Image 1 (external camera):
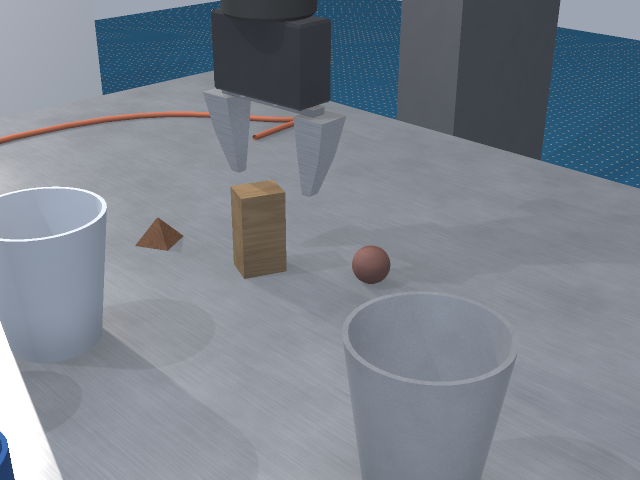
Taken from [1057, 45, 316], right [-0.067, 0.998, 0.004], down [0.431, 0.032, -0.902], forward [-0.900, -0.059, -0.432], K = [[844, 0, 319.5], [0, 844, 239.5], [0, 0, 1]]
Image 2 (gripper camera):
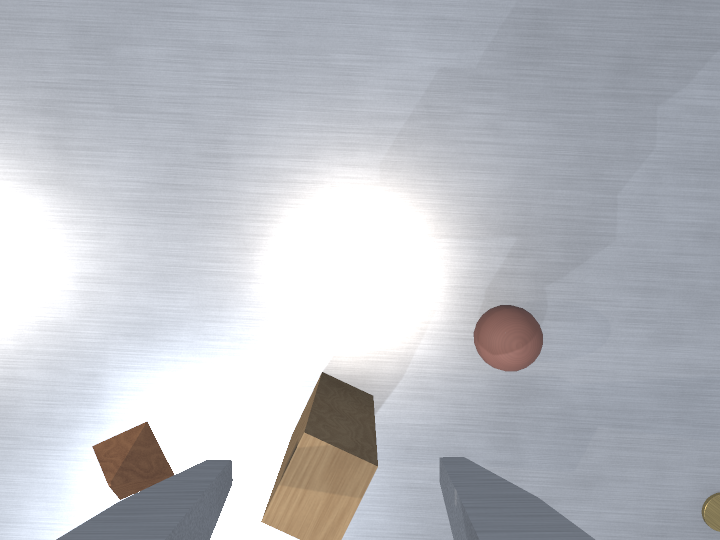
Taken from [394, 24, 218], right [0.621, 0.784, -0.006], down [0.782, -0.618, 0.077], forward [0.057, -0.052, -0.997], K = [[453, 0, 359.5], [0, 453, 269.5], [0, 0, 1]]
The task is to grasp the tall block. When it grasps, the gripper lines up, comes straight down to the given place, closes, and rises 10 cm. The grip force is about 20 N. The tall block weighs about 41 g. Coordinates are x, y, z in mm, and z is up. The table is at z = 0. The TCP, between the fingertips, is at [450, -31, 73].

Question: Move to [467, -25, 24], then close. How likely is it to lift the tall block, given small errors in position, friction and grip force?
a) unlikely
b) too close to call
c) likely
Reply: a
